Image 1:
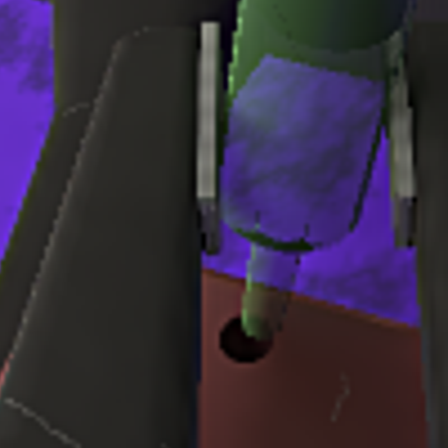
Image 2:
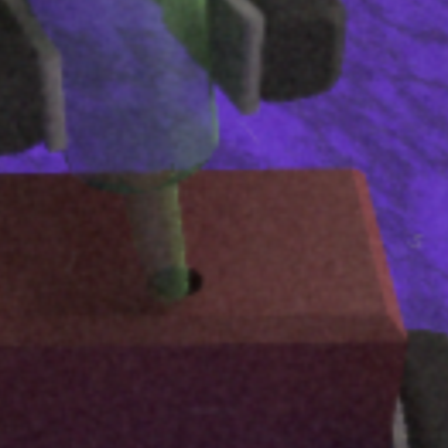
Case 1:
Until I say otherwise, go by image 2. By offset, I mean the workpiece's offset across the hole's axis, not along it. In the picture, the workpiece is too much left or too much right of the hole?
Too much left
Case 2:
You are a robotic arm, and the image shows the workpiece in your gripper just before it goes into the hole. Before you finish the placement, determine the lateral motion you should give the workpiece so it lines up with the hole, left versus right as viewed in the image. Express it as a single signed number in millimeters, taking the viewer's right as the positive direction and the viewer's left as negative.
+0.8 mm
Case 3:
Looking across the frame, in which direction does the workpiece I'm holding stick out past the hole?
To the left.
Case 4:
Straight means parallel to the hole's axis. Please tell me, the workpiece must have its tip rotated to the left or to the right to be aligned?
To the left.
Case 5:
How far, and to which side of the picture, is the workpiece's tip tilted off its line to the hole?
6.5° to the right
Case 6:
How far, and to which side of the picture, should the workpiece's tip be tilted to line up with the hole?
6.5° to the left
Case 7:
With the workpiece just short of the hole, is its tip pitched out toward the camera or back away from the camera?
Back away from the camera
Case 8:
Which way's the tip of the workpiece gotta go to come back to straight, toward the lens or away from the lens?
Toward
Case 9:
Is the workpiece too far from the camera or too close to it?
Too close to the camera, by 1.6 mm.
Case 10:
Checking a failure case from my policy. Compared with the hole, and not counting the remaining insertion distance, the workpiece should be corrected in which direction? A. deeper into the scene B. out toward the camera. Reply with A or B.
A
